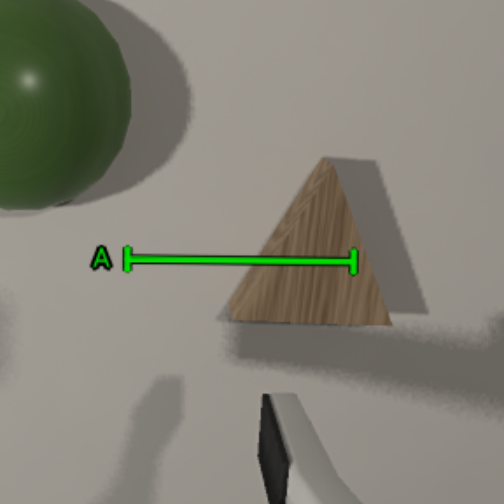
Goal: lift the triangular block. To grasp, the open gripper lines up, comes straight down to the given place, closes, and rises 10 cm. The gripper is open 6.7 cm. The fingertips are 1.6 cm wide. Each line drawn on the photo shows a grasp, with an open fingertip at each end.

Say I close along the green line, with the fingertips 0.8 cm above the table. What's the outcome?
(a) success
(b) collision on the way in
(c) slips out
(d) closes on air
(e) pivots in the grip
b
